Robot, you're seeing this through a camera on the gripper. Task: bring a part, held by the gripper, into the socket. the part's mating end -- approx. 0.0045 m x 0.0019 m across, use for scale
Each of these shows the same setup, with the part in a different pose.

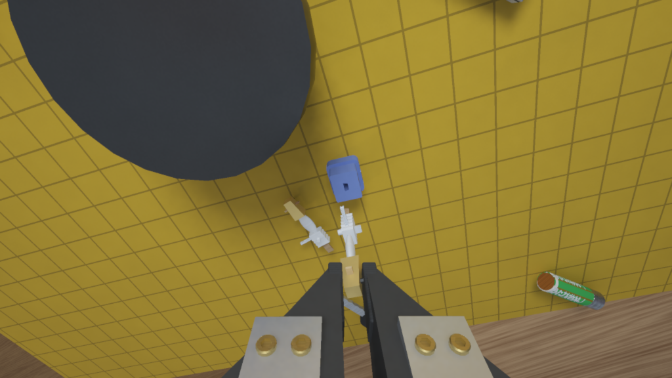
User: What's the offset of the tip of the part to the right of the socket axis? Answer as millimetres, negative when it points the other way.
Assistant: 0.0
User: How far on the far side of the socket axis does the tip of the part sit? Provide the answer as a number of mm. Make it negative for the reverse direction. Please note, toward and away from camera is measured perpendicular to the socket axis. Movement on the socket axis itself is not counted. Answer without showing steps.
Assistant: 0.0
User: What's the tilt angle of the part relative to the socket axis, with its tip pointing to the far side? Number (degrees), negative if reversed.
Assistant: 0
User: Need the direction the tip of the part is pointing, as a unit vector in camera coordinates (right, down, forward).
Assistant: [0.00, -0.50, 0.87]
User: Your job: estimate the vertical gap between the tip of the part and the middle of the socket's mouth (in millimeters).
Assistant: 23.9

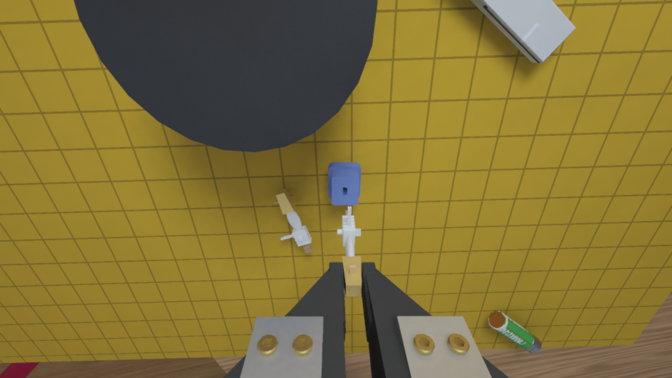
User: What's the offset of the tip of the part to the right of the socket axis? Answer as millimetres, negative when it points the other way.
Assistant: 0.0
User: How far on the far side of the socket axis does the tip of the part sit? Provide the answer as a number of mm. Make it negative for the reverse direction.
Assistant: 0.0
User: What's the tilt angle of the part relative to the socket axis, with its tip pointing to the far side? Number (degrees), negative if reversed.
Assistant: 0
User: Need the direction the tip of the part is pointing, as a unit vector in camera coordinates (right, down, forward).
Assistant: [-0.01, -0.46, 0.89]
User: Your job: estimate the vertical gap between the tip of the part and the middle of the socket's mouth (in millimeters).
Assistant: 23.0
